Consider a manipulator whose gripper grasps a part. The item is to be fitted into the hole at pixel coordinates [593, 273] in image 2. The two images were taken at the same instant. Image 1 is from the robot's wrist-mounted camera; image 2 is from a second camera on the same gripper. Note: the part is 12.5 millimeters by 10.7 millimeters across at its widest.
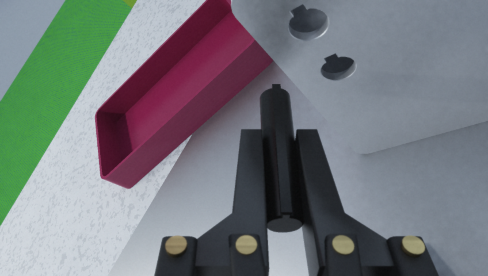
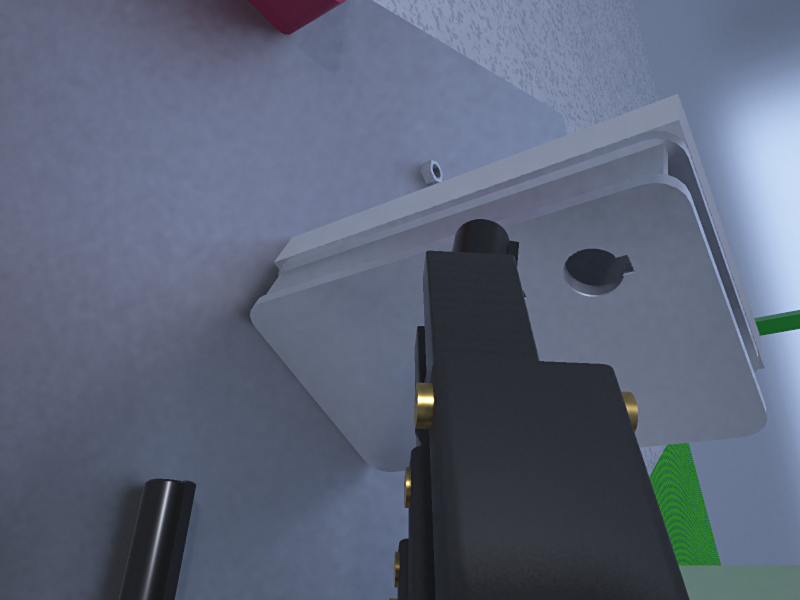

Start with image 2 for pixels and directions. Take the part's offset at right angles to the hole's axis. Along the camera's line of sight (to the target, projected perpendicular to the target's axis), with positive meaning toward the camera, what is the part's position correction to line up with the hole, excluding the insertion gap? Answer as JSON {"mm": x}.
{"mm": -9.6}
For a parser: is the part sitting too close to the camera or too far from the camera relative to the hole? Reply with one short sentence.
It is too close to the camera.
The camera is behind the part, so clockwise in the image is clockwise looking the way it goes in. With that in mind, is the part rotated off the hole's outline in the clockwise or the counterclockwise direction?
It's rotated off in the clockwise direction.
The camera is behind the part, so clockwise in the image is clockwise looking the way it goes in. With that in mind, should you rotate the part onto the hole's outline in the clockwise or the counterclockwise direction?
Rotate it in the counterclockwise direction.
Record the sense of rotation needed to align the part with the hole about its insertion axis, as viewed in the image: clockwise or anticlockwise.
anticlockwise
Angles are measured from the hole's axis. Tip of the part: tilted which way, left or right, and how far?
7° to the left
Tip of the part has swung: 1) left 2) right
1
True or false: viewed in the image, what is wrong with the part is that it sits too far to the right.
False
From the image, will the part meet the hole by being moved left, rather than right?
No
